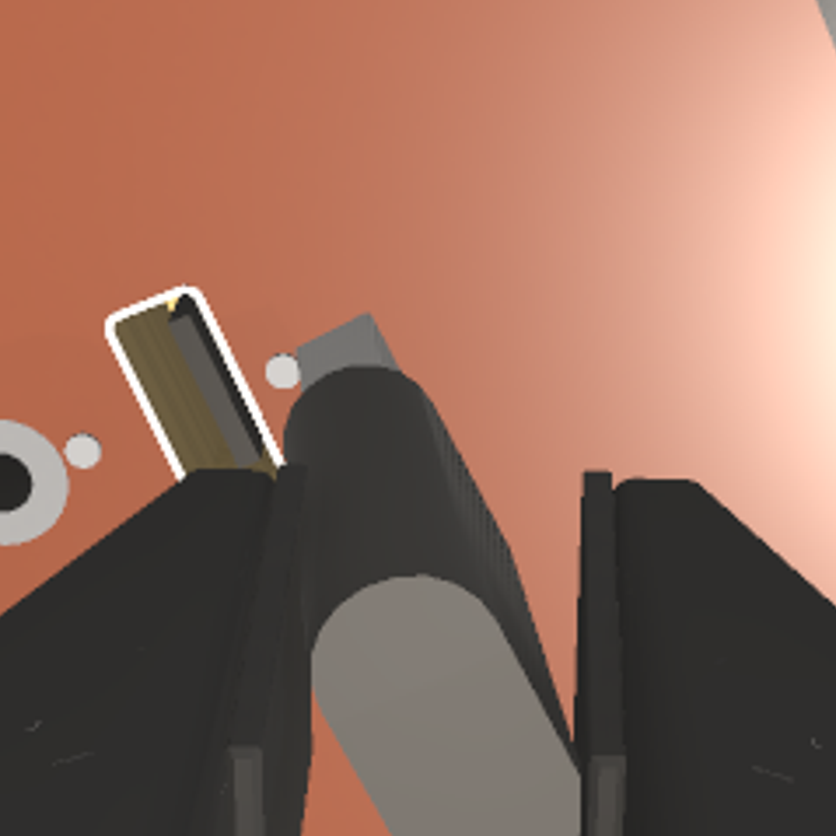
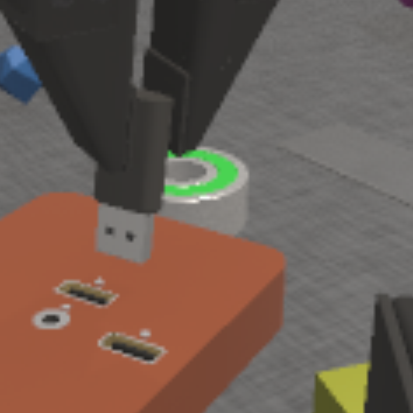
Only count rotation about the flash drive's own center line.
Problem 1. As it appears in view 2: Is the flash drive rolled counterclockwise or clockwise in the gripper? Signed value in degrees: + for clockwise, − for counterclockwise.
-27
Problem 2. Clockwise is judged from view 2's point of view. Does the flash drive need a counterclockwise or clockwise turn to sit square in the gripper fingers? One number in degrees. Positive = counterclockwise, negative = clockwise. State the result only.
-27
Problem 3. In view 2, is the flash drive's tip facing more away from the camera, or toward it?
away
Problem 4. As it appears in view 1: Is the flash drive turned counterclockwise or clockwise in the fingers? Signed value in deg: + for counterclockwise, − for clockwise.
+27
